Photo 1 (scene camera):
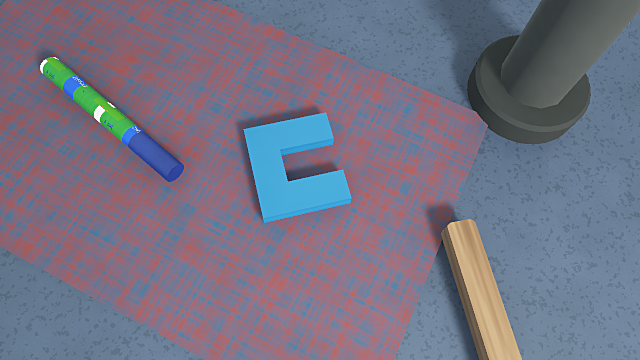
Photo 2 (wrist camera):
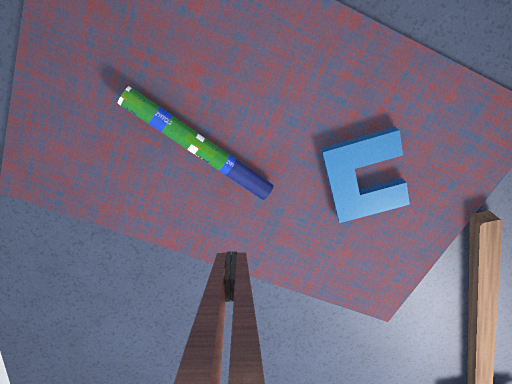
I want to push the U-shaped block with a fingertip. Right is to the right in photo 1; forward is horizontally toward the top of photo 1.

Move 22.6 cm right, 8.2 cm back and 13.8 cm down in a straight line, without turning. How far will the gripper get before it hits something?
About 26.4 cm
